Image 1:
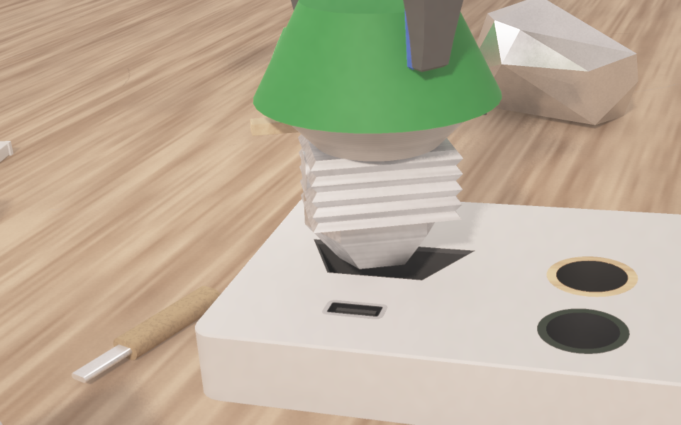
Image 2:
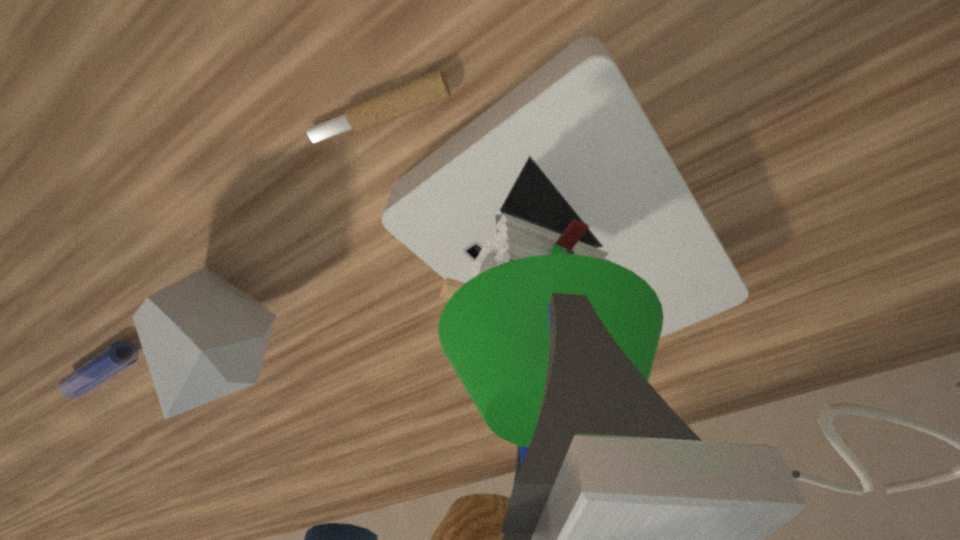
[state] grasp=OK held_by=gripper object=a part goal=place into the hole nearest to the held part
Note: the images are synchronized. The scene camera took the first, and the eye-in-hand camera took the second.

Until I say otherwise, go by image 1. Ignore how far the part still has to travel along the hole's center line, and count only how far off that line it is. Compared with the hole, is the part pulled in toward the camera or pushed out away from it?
Pulled in
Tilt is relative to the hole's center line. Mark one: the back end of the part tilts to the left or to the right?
right
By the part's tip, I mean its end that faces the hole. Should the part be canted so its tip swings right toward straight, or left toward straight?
Right
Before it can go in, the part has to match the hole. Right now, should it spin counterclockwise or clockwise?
clockwise
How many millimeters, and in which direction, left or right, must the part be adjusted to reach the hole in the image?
1.1 mm, right
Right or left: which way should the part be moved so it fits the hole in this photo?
right
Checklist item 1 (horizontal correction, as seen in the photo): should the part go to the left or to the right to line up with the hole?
Right
